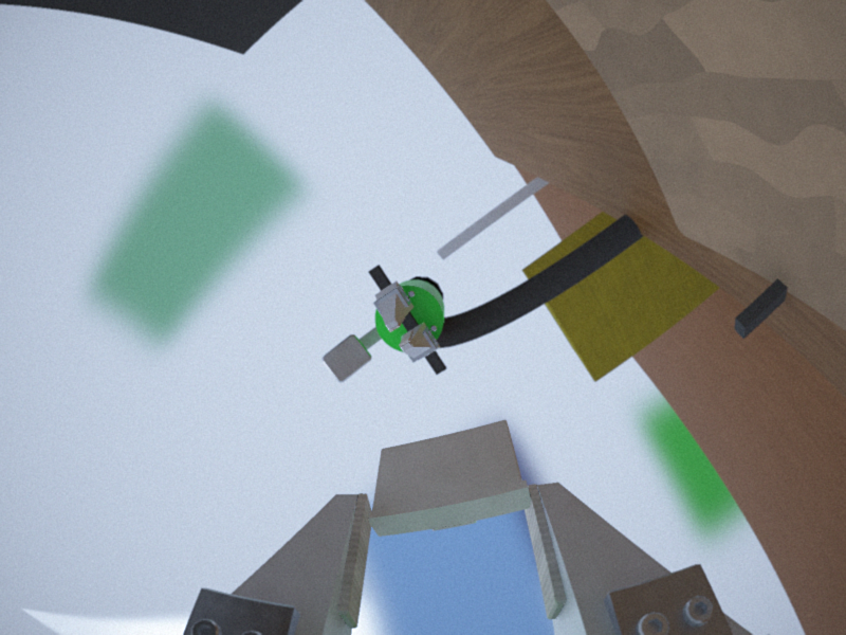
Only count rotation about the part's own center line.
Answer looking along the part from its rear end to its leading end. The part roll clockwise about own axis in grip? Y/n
No
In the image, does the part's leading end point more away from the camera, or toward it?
Away
